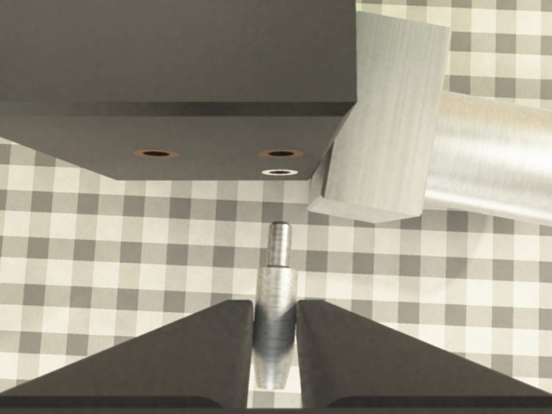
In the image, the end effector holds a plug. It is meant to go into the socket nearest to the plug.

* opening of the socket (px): (281, 153)
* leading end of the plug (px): (280, 223)
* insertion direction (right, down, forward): [0.00, -1.00, 0.07]
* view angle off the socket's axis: 79 deg
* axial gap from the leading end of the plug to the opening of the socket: 16 mm
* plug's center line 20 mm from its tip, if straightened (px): (280, 309)
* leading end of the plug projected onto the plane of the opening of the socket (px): (280, 155)
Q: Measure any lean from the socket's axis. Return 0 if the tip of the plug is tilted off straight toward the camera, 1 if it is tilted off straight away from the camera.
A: 1
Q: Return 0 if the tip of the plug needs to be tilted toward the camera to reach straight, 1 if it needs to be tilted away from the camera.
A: 0
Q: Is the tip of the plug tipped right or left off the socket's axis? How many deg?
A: 3 deg right
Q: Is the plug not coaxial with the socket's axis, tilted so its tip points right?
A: yes
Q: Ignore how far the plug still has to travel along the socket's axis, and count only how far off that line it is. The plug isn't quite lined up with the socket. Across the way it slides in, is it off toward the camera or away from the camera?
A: away
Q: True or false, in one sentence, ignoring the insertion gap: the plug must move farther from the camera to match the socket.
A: False, it must not move farther from the camera.
